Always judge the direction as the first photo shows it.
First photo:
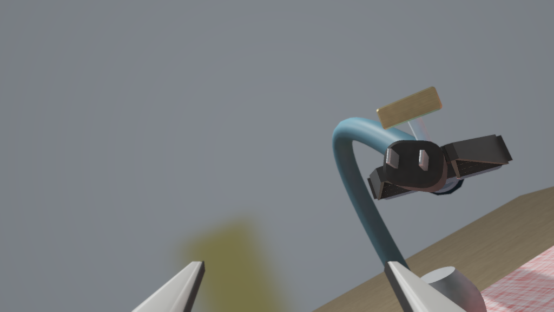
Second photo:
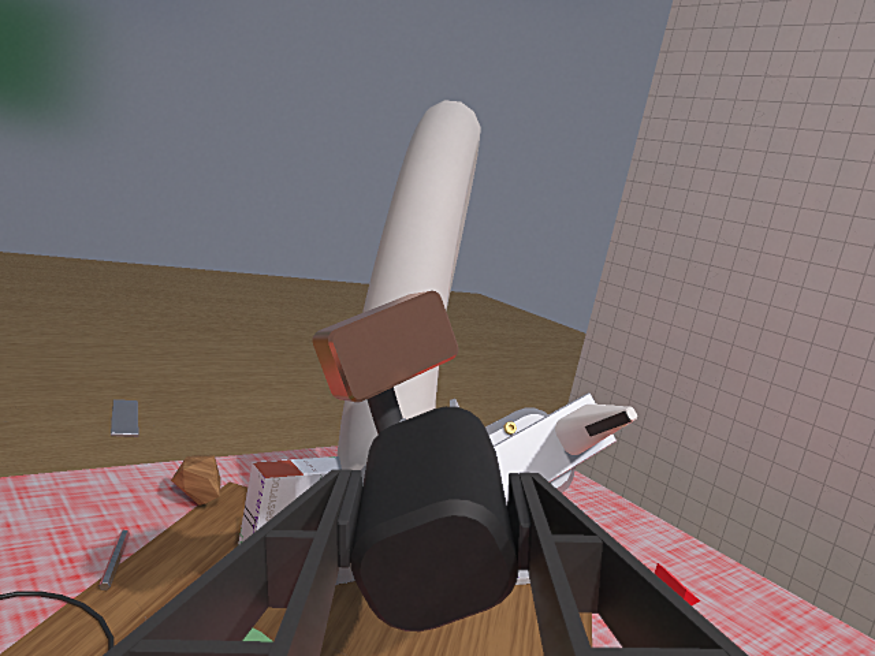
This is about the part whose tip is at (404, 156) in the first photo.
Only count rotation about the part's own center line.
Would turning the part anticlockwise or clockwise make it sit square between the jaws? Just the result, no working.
anticlockwise

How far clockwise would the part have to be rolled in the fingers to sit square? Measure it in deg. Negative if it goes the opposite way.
-24

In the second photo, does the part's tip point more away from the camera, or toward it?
away
